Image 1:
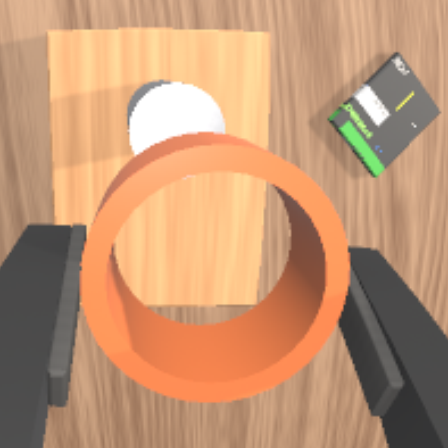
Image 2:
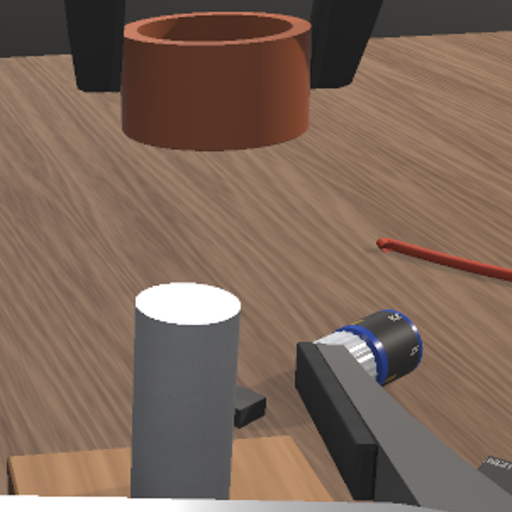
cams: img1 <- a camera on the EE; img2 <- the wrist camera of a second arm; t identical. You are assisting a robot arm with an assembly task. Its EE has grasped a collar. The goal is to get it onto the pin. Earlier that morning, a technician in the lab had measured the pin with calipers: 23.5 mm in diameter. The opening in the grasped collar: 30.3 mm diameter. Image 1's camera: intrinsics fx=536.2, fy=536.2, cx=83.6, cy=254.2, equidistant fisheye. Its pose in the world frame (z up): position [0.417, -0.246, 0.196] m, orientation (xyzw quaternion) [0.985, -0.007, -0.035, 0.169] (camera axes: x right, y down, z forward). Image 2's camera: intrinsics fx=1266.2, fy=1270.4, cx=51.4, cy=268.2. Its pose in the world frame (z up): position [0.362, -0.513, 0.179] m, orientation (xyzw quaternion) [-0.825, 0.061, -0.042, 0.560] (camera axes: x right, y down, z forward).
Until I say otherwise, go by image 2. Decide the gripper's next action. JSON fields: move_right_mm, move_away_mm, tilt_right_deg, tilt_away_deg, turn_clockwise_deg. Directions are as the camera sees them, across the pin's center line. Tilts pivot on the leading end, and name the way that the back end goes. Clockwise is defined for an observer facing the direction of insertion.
{"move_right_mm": -3.9, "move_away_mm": 13.2, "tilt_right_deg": 3, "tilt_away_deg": -1, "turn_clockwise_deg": 0}
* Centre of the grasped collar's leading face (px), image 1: (203, 242)
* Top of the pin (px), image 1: (177, 131)
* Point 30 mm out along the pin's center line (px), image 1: (194, 149)
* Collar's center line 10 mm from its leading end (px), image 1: (210, 261)
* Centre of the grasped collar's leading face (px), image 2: (214, 127)
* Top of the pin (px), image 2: (187, 303)
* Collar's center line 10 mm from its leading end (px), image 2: (214, 77)
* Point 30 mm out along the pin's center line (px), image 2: (193, 174)
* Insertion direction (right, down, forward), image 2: [0.00, 0.93, 0.37]
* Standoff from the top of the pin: 44.1 mm
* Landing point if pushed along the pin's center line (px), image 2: (204, 328)
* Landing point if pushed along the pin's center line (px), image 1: (177, 187)
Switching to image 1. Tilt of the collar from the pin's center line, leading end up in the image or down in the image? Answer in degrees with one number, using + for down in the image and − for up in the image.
2
